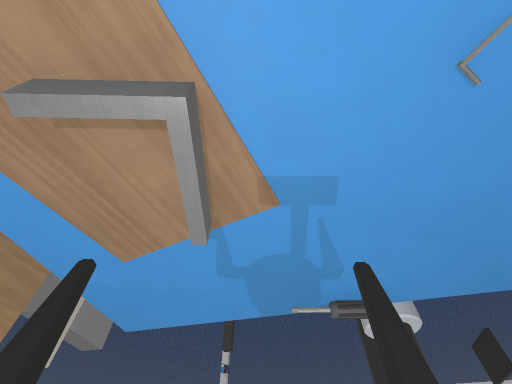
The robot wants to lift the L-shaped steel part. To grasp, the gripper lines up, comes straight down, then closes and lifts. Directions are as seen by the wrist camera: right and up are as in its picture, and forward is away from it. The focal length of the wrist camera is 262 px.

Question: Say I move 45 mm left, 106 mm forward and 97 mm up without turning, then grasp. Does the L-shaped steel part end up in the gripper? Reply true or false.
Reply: false

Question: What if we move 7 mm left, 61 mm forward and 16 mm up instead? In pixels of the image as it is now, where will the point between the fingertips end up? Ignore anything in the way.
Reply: (225, 208)

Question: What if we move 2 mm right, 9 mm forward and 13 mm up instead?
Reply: (232, 223)
